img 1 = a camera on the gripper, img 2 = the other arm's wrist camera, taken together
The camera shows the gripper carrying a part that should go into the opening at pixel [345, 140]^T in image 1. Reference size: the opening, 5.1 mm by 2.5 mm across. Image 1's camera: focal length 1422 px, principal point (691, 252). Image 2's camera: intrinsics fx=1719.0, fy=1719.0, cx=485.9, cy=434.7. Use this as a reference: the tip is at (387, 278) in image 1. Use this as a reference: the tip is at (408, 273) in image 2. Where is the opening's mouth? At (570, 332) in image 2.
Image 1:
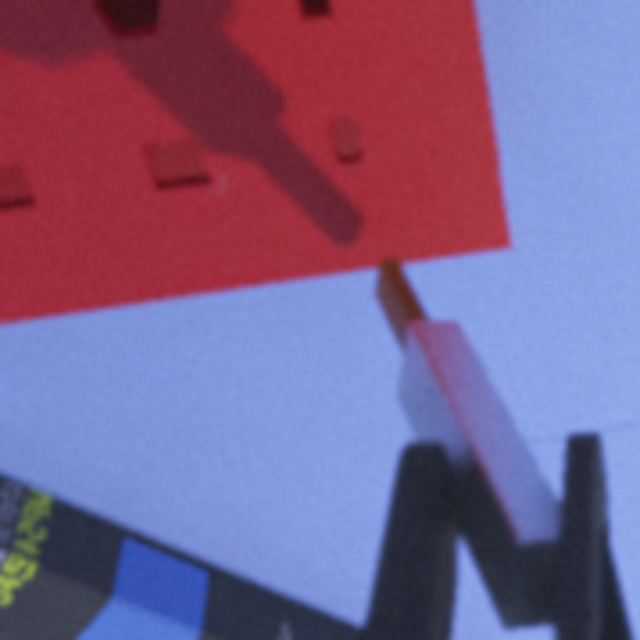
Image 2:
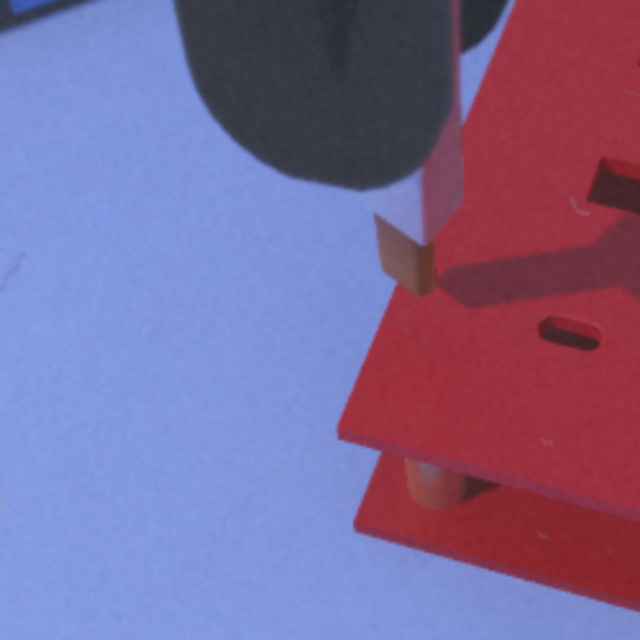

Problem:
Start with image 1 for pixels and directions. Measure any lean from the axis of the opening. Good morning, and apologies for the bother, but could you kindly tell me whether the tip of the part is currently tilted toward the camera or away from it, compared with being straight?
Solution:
Away
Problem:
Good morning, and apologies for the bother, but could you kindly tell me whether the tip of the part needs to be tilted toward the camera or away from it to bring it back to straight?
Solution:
Toward
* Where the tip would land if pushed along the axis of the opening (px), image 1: (386, 251)
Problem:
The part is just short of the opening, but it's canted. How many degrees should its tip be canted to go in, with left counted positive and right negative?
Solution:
-12.2°
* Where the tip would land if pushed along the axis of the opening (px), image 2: (411, 307)
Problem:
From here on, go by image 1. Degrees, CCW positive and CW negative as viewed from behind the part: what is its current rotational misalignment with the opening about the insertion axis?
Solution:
-19.2°
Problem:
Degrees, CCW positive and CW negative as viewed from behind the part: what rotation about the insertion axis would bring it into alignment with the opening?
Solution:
19.2°
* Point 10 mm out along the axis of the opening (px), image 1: (343, 200)
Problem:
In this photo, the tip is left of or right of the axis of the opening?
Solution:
Right
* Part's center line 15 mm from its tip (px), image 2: (400, 193)
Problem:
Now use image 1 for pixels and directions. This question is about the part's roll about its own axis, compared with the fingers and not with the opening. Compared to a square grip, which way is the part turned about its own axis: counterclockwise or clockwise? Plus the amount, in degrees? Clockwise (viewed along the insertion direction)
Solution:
Clockwise, 17.2°
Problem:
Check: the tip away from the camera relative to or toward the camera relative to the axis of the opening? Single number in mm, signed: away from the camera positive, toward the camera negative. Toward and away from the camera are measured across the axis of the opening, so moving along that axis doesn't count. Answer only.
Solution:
12
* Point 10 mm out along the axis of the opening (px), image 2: (574, 254)
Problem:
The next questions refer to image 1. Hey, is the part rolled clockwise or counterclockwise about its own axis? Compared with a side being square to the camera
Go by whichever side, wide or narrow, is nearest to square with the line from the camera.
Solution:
Clockwise
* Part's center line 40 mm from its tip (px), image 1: (515, 534)
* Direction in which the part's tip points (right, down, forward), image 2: [-0.01, 0.27, 0.96]
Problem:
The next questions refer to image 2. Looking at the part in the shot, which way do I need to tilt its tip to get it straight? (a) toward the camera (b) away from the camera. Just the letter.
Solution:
a
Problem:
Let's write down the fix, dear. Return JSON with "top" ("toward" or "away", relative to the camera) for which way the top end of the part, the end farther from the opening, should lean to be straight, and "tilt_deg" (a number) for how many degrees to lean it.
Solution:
{"top": "away", "tilt_deg": 14.7}
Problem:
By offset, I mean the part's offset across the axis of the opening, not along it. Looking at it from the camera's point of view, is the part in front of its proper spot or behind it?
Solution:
behind
